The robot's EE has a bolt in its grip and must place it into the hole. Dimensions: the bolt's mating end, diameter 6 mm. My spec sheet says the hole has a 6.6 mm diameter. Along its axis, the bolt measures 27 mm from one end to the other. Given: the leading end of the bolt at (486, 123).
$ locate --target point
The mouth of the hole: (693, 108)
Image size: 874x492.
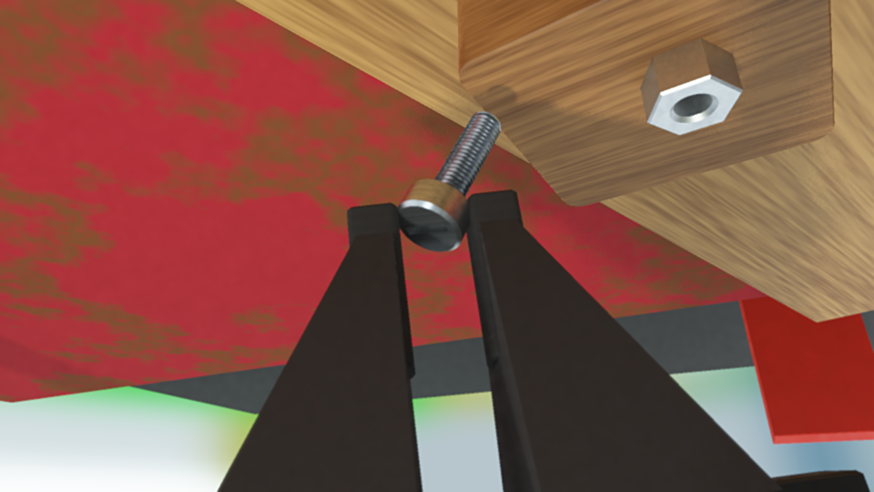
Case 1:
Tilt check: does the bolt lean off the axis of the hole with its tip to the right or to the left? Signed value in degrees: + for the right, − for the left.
18

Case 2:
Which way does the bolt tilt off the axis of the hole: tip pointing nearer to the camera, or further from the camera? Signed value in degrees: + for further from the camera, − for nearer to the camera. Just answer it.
19

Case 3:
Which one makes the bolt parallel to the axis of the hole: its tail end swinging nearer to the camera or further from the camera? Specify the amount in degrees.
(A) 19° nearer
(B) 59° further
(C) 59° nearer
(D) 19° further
D

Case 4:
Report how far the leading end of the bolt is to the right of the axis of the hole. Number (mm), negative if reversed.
-35.9

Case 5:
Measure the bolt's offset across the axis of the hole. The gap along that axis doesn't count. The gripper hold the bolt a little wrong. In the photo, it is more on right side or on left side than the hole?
Left side
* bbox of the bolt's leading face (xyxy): [471, 110, 501, 136]
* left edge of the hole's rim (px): (674, 112)
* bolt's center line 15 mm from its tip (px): (455, 178)
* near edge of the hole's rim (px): (695, 97)
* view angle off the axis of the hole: 54°
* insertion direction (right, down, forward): [0.01, -0.90, 0.43]
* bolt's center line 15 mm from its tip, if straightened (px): (489, 194)
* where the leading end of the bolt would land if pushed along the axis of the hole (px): (486, 114)
